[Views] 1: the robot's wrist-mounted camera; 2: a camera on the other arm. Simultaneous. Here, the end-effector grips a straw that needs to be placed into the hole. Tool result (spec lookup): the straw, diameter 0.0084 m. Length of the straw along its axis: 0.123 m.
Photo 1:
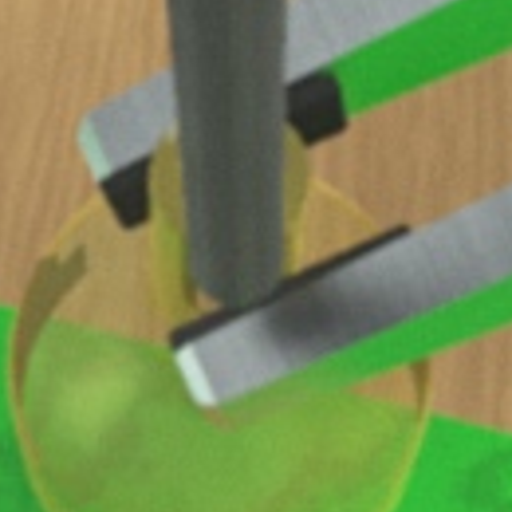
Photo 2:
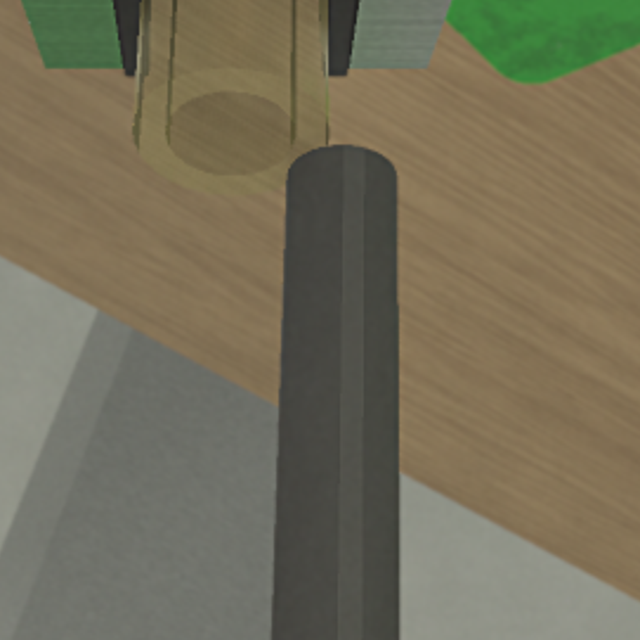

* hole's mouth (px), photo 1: (230, 174)
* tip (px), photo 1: (236, 262)
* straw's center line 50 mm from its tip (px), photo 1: (227, 35)
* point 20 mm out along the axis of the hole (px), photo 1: (234, 91)
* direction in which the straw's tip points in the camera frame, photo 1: [0.01, 0.31, 0.95]
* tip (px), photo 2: (341, 179)
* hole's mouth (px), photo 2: (230, 135)
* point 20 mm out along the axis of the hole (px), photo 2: (224, 366)
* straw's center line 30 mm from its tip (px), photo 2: (336, 546)
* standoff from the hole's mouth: 1.5 mm
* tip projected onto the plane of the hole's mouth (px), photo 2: (341, 163)
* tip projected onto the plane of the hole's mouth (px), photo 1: (236, 267)
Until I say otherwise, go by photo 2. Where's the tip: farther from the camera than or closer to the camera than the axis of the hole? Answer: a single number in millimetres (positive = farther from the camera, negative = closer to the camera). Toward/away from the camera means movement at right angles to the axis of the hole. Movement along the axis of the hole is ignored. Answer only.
+3.4
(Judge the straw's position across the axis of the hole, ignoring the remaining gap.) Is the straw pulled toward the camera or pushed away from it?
pushed
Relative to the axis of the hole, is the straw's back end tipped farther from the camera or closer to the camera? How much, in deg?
farther, 1°
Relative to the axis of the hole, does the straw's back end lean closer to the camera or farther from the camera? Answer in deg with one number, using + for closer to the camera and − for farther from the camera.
-1
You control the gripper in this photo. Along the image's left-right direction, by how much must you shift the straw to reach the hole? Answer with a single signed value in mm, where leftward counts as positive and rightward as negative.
+8.3 mm
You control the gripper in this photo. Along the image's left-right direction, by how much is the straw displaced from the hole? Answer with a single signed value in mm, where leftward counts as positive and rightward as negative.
-8.3 mm
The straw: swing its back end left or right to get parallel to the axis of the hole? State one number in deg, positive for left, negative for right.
-1
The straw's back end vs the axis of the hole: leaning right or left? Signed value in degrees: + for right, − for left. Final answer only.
-1
